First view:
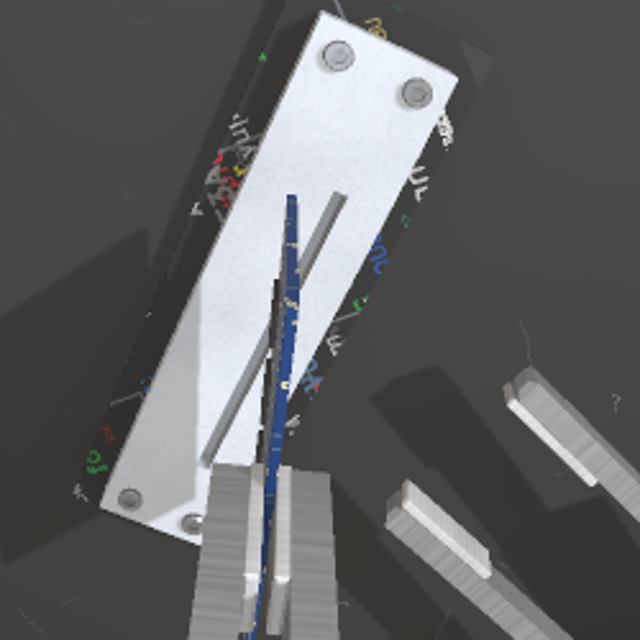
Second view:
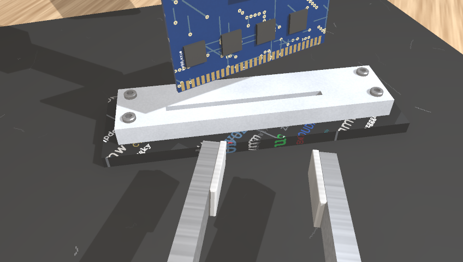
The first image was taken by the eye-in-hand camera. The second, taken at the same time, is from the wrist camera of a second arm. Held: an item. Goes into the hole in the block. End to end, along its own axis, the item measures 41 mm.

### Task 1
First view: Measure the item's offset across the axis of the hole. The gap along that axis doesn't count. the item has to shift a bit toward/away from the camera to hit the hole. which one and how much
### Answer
away, 3 mm
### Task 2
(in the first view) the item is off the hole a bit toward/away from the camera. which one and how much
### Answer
toward, 3 mm
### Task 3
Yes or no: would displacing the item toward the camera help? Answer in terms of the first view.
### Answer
No
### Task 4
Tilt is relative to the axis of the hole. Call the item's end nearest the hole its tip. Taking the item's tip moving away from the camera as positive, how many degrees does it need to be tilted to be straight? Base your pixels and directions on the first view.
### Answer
2°
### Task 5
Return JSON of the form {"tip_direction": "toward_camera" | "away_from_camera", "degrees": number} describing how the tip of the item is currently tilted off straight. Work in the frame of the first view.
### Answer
{"tip_direction": "toward_camera", "degrees": 2}
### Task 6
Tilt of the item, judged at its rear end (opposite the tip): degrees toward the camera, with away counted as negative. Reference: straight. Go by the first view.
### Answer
-2°
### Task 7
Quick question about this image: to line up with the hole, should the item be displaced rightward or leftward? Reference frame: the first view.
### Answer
It should be displaced leftward.
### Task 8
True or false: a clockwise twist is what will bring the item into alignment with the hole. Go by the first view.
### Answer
True
